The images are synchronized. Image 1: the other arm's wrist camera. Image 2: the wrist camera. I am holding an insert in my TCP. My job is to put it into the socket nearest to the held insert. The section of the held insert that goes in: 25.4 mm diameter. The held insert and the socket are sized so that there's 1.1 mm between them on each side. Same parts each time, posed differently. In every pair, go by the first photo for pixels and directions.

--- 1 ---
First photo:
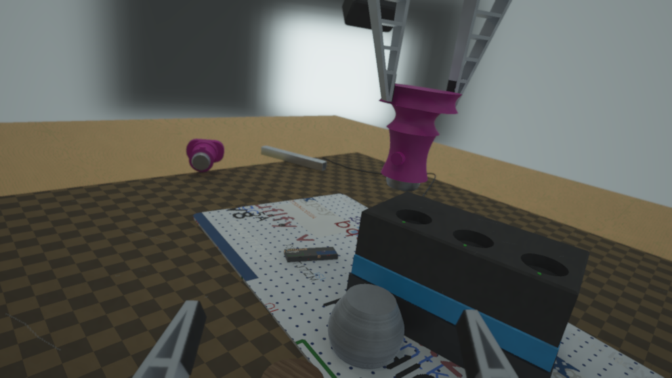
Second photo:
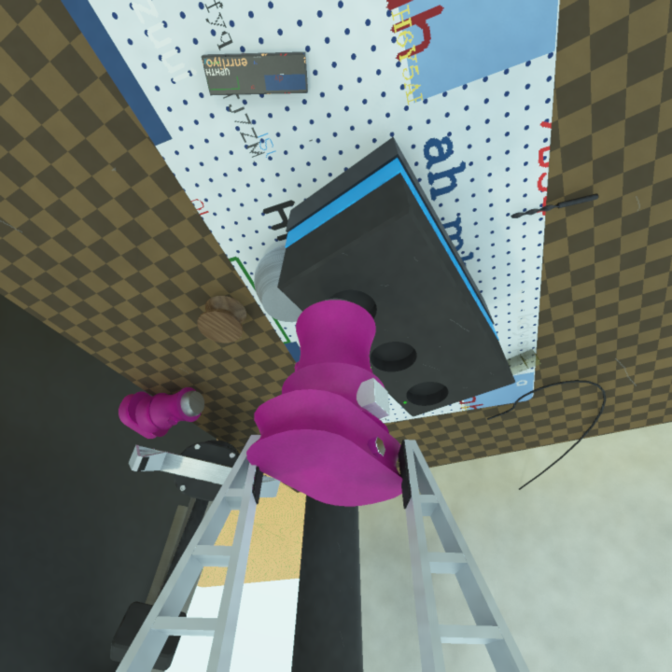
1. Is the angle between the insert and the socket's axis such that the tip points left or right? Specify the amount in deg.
0 degrees
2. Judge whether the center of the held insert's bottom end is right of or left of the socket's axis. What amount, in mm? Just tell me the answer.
left, 13 mm
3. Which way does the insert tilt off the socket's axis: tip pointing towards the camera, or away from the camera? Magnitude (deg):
0 degrees
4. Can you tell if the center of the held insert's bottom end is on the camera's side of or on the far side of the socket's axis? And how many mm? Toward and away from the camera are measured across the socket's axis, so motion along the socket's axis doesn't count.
far side, 8 mm
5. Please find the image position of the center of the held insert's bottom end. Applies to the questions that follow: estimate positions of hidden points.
(402,186)
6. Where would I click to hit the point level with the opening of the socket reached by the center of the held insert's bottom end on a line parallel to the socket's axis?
(397,209)
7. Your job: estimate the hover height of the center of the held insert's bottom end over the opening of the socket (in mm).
19 mm

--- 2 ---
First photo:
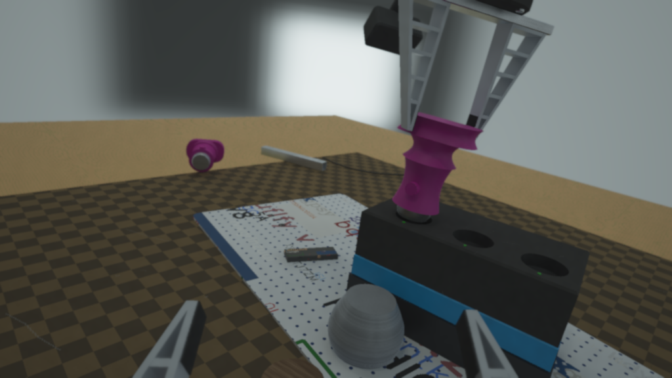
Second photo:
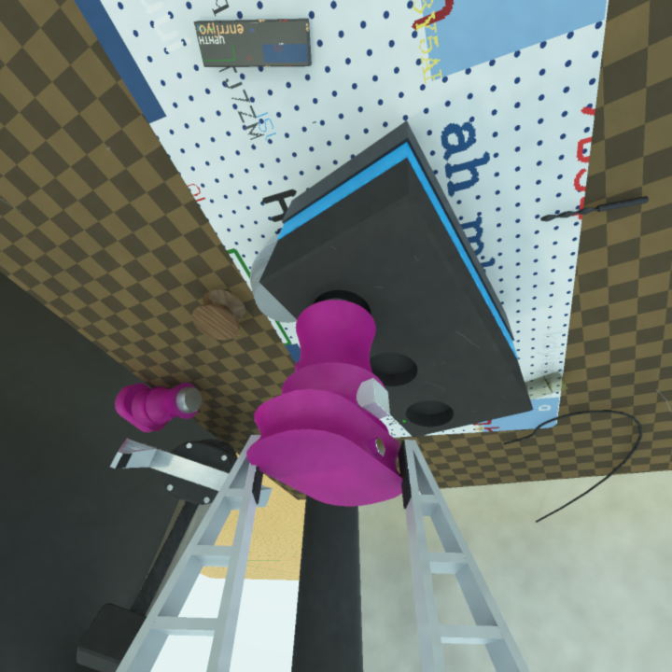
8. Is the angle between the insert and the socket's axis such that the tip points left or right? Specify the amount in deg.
left, 5 degrees
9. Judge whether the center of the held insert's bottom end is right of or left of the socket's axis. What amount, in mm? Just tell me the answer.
left, 1 mm
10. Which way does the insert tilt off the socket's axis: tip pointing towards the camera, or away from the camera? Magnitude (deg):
towards, 3 degrees
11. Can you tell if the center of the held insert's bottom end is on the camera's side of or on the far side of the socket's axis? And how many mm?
camera's side, 2 mm
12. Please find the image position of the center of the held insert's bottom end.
(412,215)
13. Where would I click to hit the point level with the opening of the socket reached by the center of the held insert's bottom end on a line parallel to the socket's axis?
(411,217)
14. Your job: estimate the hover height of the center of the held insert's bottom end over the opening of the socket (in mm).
1 mm

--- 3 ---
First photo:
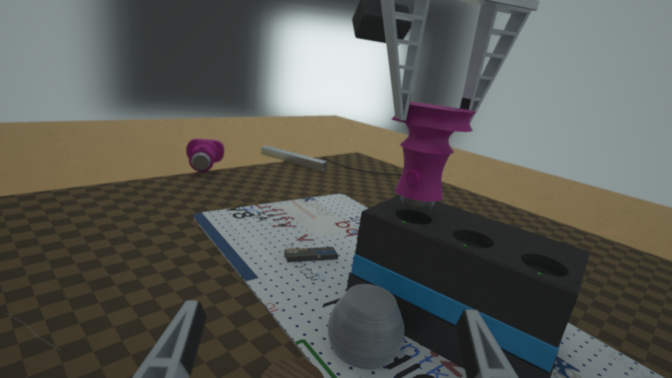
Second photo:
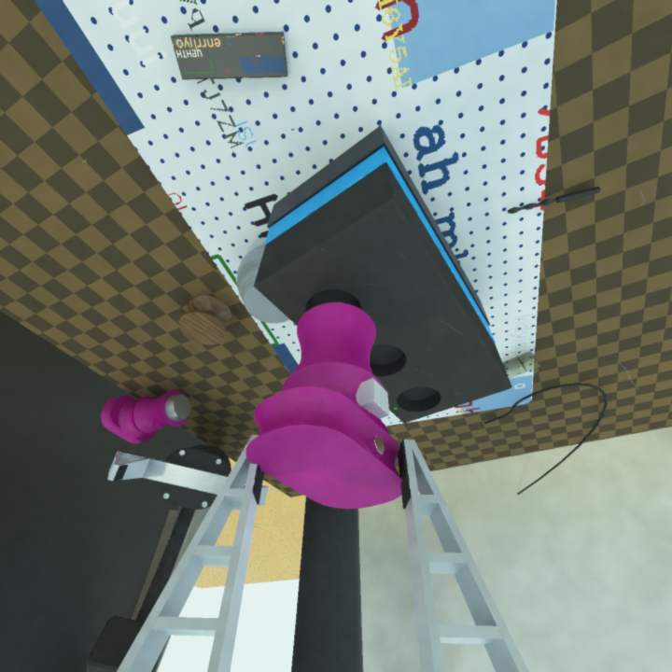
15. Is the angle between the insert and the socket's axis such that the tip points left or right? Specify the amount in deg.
right, 2 degrees
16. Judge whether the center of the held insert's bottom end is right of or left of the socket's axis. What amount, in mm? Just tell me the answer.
0 mm
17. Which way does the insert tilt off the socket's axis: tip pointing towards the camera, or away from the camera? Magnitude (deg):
towards, 2 degrees
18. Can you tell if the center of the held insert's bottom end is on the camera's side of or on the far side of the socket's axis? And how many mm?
far side, 3 mm
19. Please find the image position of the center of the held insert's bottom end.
(416,204)
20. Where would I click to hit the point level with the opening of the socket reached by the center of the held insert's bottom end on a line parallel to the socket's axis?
(414,215)
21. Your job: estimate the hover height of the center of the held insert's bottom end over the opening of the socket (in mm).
9 mm

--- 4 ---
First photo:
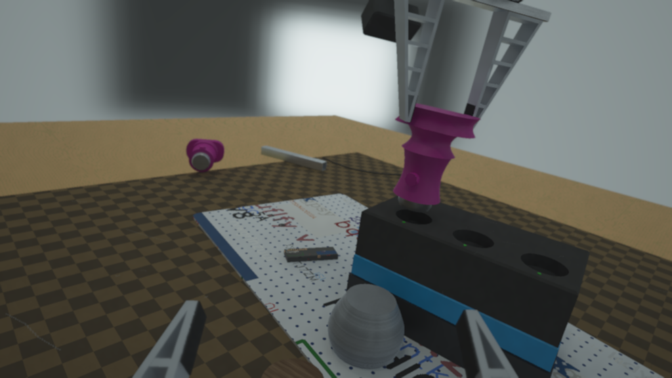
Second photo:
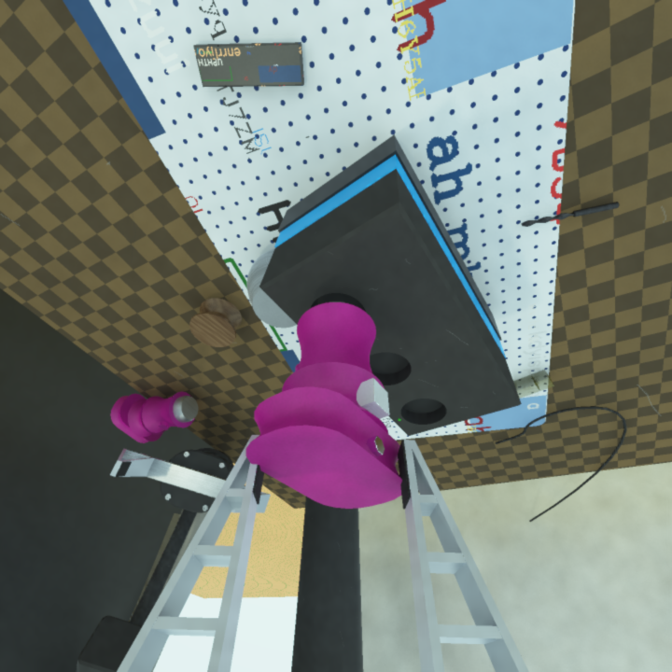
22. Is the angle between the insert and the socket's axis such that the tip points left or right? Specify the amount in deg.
left, 3 degrees
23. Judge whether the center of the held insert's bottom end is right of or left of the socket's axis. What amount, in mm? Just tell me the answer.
left, 2 mm
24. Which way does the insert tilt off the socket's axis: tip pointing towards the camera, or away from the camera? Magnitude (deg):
towards, 1 degree
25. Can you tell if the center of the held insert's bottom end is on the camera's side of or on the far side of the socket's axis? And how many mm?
far side, 3 mm
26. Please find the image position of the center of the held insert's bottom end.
(413,206)
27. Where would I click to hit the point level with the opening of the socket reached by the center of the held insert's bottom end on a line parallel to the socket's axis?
(411,214)
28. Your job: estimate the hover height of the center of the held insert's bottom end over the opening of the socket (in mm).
7 mm

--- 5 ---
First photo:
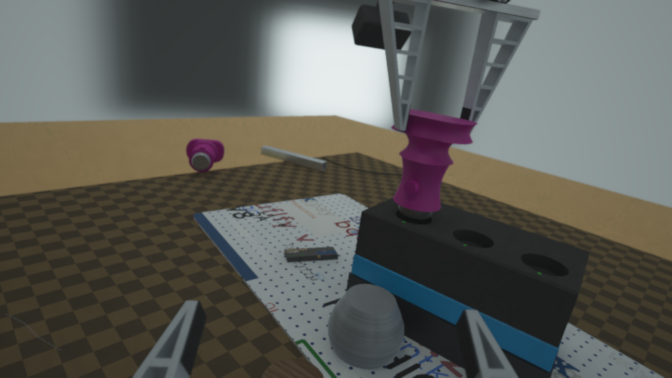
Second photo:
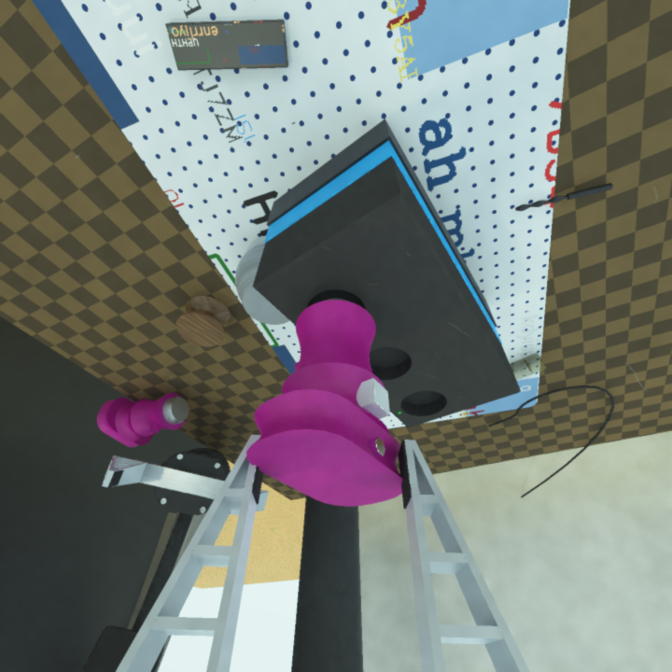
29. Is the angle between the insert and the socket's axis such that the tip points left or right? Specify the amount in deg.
0 degrees
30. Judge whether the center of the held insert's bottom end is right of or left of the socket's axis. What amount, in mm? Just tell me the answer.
0 mm
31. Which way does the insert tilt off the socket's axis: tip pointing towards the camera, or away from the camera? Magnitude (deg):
0 degrees
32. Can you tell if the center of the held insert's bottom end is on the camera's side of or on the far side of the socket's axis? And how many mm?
0 mm
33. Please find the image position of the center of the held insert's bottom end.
(414,213)
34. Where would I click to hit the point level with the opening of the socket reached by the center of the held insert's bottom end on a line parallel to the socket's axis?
(413,216)
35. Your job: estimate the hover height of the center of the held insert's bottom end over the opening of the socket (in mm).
3 mm
